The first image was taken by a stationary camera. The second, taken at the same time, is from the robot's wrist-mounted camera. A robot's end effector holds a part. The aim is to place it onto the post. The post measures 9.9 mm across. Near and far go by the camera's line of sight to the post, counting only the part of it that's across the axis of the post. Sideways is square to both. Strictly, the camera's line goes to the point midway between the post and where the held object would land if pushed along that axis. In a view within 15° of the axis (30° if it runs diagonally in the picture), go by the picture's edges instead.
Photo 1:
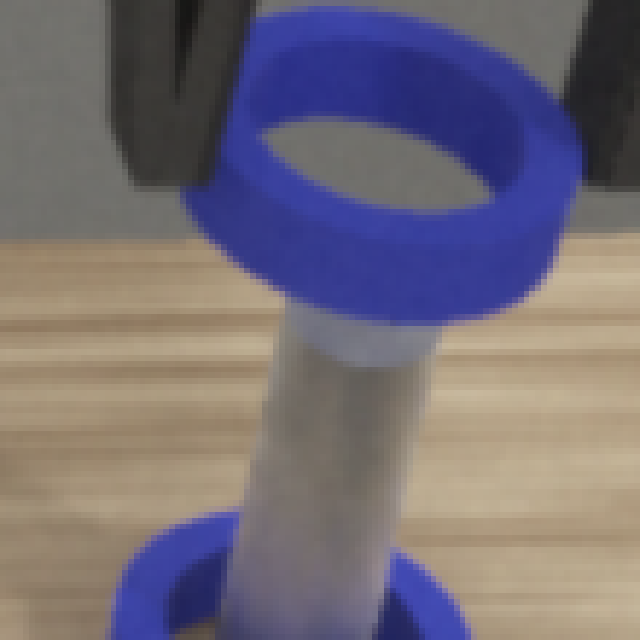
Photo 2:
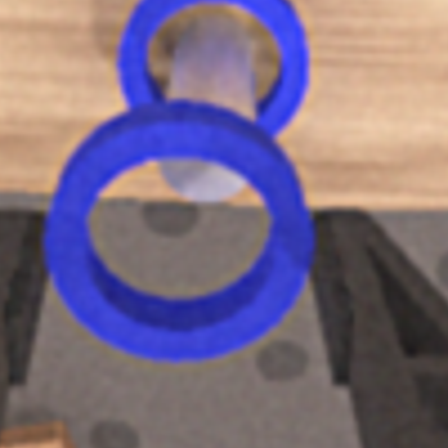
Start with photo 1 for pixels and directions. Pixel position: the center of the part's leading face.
(365, 205)
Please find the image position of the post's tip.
(363, 314)
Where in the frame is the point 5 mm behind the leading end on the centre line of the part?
(382, 143)
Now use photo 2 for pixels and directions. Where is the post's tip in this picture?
(206, 157)
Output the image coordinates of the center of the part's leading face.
(179, 217)
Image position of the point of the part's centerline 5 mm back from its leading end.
(179, 240)
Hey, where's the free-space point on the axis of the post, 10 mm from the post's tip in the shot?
(202, 198)
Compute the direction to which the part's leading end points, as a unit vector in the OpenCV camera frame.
[0.00, -0.17, 0.99]
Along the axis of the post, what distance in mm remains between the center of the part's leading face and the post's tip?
10.7 mm
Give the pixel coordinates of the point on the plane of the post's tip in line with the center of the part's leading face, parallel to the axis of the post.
(184, 172)
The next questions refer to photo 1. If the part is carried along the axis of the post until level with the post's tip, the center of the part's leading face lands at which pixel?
(337, 333)
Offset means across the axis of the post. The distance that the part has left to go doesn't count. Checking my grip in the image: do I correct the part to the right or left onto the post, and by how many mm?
Right, 1.3 mm
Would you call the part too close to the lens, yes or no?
Yes
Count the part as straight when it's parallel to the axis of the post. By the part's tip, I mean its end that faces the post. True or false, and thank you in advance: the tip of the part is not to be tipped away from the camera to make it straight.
False
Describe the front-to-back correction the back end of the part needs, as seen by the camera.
Leaning toward the camera
